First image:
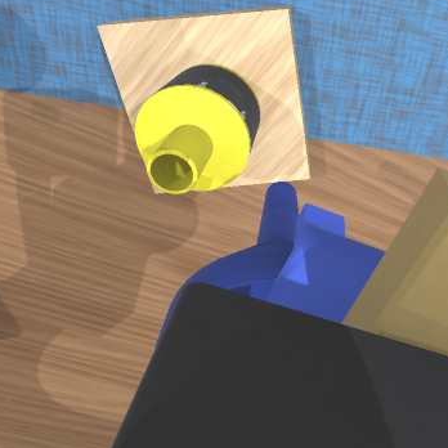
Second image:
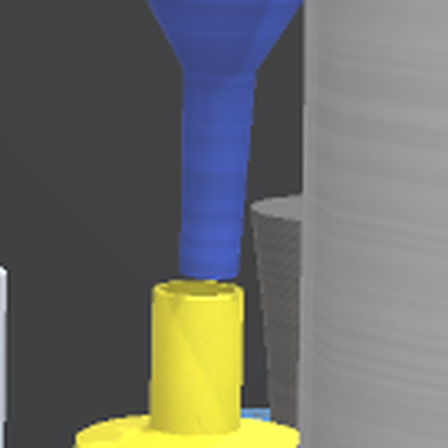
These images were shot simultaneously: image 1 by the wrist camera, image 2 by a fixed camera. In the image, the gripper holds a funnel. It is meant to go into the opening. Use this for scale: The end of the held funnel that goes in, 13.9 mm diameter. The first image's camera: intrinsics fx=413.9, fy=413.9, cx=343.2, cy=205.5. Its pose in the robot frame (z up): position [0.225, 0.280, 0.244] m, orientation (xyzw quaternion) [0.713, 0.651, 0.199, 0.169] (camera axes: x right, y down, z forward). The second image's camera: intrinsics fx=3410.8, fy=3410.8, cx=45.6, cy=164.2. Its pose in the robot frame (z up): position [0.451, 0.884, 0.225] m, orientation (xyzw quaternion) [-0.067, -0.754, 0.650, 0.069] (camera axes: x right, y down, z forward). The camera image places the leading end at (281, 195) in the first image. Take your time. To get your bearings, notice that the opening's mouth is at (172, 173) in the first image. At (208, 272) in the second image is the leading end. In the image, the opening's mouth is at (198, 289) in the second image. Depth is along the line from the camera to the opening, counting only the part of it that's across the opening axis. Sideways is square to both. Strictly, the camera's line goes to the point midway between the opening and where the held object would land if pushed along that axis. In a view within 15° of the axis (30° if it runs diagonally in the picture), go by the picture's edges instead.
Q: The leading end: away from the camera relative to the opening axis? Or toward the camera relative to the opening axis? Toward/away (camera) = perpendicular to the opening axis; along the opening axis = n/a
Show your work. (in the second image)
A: The second image: leading end at (208, 272), opening at (198, 289)
The first image: leading end at (281, 195), opening at (172, 173)
Let g be the gap along the axis, d the offset away from the second image's camera, and s the offset to the right in the second image
s ≈ 2.0 mm
In the second image it looks 3.2 mm out along the axis: 0.98 g + 0.18 d = 3.2
In the first image it looks 35.0 mm across the axis (right is positive): -0.87 d - 0.5 s = 35.0
Solving: g = 10.9 mm, d = -41.4 mm
Answer: toward
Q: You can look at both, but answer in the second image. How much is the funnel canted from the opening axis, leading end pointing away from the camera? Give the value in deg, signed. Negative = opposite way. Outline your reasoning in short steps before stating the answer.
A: If it were straight, the funnel would be seen about 80° from end-on
It's seen about 77° from end-on
Its tail end leans 80 - 77 = 3° toward the camera, so its leading end points away from the camera
Answer: 3
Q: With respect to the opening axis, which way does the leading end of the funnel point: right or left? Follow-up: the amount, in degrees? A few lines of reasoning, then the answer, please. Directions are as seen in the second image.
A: Leading end at (208, 272)
50 mm back along its center line: (222, 13)
If it were straight, that would be at (215, 11)
The difference has a component of 7.1 px right
At about 5.31 px/mm, that's 7.1 / 5.31 = 1.3 mm
Its tail end leans asin(1.3 / 50) = 1° that way, so its leading end points left
Answer: 1 deg left
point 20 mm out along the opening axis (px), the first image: (154, 198)
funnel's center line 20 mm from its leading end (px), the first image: (280, 223)
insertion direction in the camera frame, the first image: [-0.06, -0.50, 0.86]
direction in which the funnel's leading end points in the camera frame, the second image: [-0.04, 0.98, 0.19]
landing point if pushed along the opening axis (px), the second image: (207, 328)
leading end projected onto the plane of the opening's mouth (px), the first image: (283, 181)
